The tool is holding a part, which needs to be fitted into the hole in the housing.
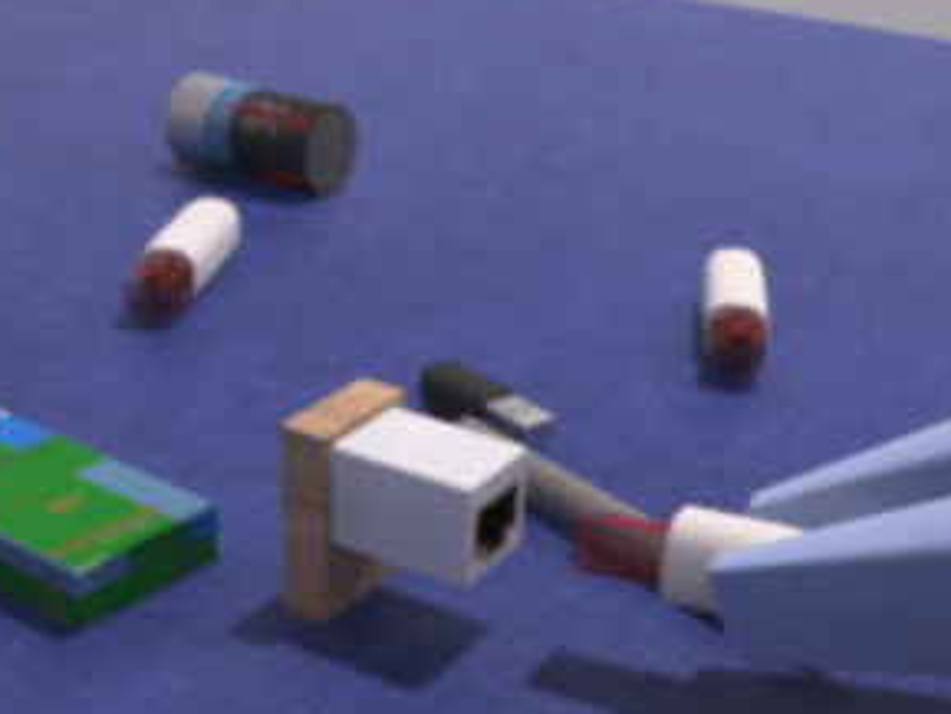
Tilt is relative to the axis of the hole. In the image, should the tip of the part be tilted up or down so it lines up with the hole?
up

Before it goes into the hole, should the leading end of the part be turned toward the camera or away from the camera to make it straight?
away

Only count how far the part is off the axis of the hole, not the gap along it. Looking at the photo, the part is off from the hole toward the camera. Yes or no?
No

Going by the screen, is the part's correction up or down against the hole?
The correction is down on the screen.

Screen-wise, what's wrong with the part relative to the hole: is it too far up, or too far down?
It's too far up on the screen.

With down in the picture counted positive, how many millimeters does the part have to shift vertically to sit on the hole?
1.9 mm
